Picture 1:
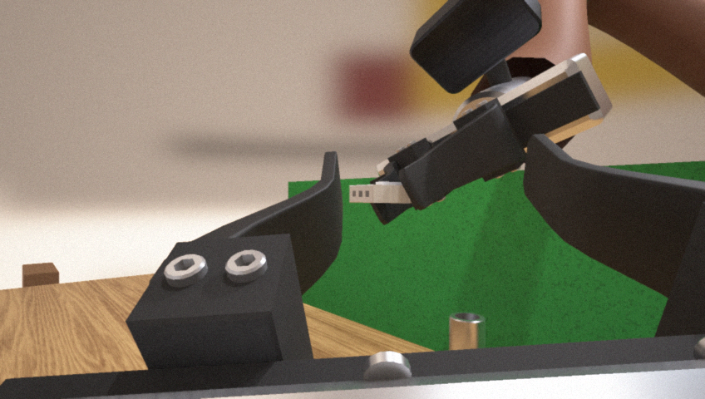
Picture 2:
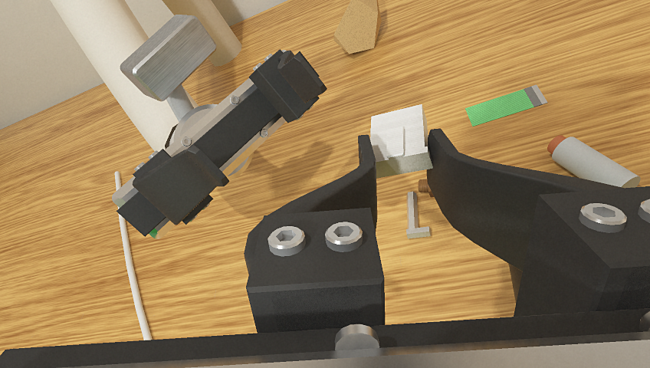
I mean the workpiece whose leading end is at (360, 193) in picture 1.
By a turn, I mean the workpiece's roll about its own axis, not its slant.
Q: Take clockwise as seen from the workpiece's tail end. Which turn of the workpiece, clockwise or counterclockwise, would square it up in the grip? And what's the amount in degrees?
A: clockwise, 20 degrees

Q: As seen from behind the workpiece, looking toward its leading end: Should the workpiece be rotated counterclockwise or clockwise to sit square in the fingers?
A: clockwise

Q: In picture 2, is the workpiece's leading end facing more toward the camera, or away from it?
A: away

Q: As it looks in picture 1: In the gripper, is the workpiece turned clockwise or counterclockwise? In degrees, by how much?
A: clockwise, 20 degrees

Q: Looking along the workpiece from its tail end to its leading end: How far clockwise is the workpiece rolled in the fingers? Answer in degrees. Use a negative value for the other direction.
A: -20
